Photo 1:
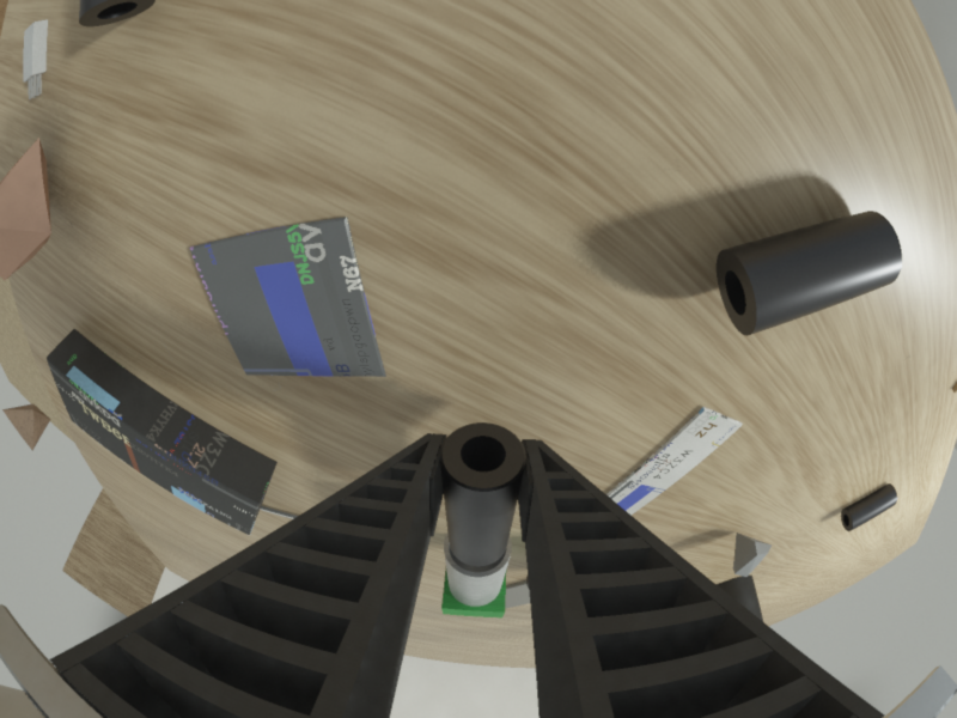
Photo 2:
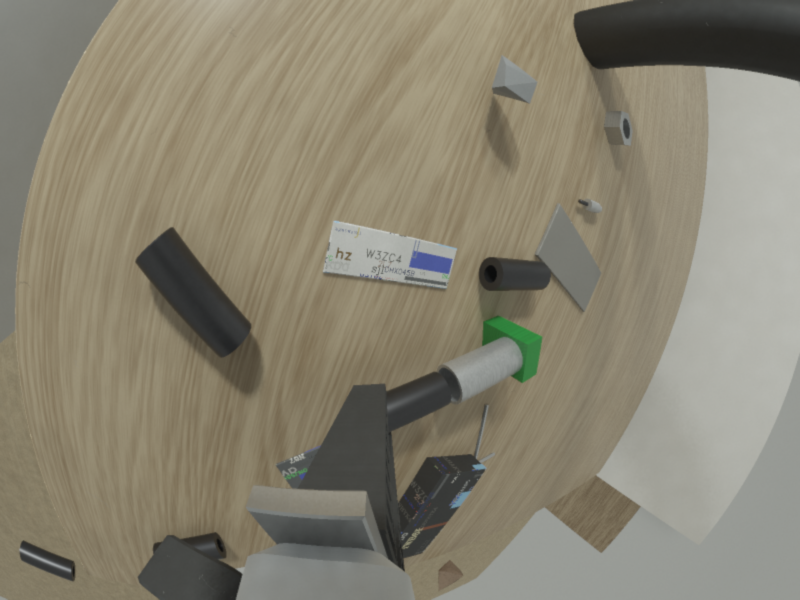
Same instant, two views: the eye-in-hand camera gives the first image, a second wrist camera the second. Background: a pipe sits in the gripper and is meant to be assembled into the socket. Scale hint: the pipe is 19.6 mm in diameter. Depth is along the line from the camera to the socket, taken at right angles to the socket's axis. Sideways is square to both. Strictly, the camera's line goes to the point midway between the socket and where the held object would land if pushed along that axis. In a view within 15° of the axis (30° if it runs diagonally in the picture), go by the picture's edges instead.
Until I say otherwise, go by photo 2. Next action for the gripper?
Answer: It's lined up and straight, so guide it straight in.
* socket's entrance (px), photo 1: (477, 545)
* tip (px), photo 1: (478, 539)
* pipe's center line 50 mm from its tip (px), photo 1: (483, 453)
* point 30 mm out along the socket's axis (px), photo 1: (480, 506)
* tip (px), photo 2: (440, 388)
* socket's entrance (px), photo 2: (448, 384)
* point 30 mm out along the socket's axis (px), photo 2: (400, 406)
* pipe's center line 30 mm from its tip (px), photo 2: (390, 410)
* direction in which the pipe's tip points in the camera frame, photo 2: [0.87, -0.25, 0.42]
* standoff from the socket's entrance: 6 mm
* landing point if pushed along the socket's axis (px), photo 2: (448, 384)
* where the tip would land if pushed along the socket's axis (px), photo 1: (477, 545)
